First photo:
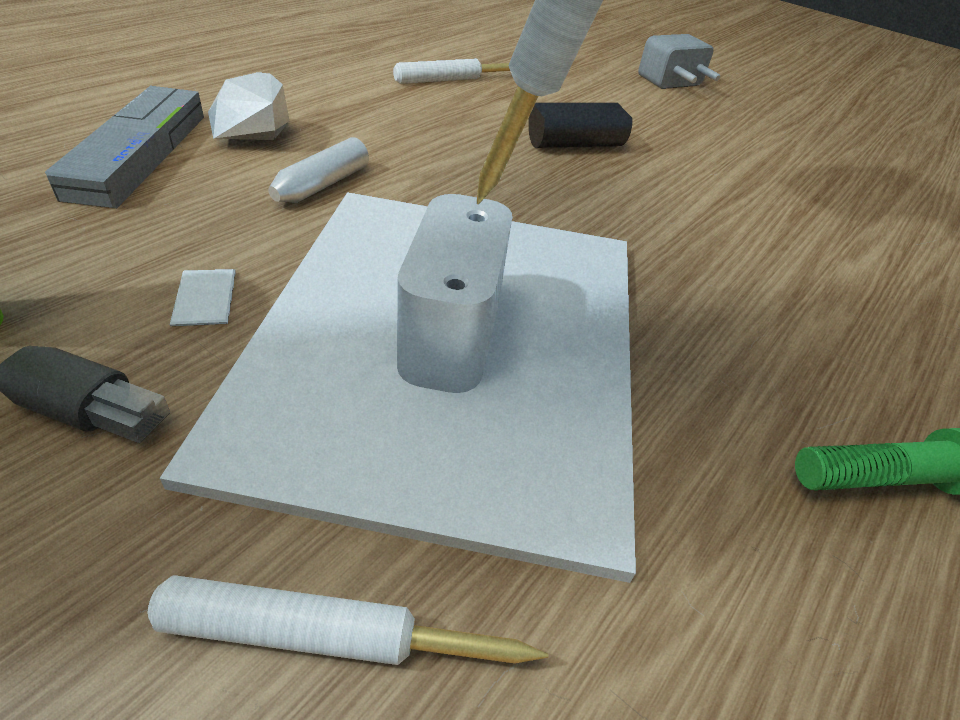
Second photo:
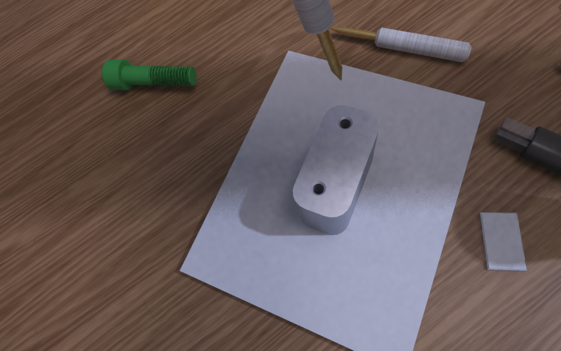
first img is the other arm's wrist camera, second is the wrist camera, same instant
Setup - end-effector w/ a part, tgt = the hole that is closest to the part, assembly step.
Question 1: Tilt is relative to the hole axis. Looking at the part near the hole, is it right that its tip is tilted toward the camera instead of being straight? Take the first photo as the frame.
No
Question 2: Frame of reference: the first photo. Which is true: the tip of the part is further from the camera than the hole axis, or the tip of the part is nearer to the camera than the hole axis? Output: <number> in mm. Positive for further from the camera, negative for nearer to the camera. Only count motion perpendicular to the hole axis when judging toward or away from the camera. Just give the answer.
-4.6
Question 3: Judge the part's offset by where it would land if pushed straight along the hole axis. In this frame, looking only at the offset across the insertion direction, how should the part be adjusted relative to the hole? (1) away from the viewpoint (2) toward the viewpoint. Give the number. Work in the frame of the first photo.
1
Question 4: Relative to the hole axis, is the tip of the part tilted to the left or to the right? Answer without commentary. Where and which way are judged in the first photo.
Left
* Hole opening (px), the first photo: (456,281)
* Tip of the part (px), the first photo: (477,203)
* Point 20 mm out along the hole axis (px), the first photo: (462,216)
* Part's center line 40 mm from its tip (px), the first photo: (555,29)
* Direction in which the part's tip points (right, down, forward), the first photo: [-0.36, 0.63, 0.69]
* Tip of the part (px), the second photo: (341,79)
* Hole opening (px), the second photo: (345,122)
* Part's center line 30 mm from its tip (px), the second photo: (319,23)
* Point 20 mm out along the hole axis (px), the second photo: (346,99)
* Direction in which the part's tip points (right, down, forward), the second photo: [0.37, 0.45, 0.81]
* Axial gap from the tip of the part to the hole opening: 26.4 mm
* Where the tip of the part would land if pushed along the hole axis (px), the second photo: (340,112)
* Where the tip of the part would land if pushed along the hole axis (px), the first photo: (467,293)
